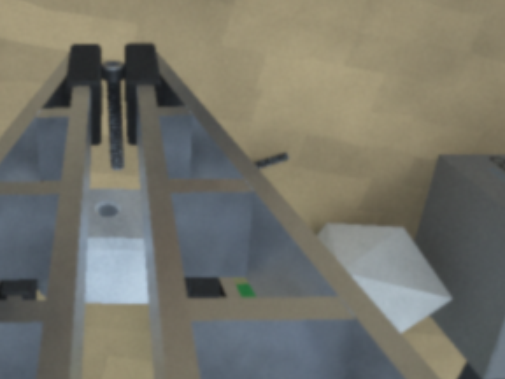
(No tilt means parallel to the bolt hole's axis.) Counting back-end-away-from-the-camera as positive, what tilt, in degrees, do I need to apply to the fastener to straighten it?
-3 degrees
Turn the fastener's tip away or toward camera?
away
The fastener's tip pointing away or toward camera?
toward
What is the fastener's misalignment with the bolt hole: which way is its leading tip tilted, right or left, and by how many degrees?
Right, 4 degrees
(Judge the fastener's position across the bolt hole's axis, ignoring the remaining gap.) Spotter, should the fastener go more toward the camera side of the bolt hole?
No
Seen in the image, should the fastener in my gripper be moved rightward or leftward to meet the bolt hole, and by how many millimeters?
Leftward, 1.8 mm
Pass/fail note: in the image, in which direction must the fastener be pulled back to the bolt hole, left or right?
Left
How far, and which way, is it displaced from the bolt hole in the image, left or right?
1.8 mm right
